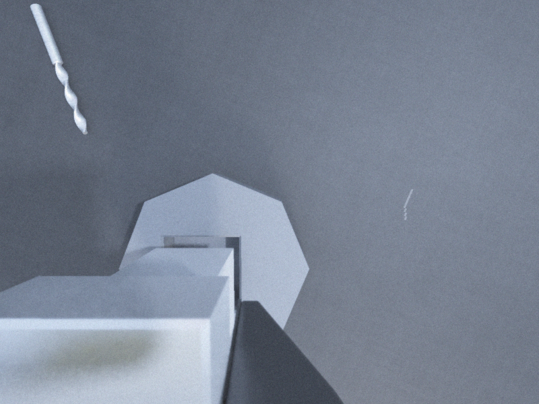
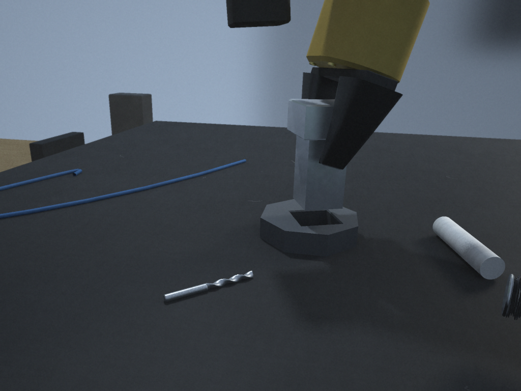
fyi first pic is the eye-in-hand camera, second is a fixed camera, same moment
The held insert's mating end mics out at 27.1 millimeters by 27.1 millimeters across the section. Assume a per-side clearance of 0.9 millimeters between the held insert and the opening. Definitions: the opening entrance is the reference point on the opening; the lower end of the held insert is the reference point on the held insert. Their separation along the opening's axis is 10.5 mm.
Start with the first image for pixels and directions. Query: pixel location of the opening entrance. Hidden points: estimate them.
(201, 274)
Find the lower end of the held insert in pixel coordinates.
(195, 285)
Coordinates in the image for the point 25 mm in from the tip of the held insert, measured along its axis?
(173, 316)
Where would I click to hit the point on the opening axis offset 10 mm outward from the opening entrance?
(195, 283)
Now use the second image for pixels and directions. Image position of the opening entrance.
(314, 217)
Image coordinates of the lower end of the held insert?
(317, 203)
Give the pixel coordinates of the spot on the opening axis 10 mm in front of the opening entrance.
(315, 203)
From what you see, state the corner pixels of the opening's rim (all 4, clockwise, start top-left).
(289, 211), (326, 209), (341, 223), (301, 225)
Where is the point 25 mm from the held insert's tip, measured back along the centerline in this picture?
(319, 168)
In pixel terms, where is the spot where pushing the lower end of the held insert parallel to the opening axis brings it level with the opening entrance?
(315, 216)
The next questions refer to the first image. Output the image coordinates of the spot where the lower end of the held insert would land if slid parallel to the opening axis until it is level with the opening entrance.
(202, 276)
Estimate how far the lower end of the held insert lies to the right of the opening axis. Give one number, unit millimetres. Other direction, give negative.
0.2
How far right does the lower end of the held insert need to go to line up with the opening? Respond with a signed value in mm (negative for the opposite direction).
-0.2
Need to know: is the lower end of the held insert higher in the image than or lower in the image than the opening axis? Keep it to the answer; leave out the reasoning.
lower
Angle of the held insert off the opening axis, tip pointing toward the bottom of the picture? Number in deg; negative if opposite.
0
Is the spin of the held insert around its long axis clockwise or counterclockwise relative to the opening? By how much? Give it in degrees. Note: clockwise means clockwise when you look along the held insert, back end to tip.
0°
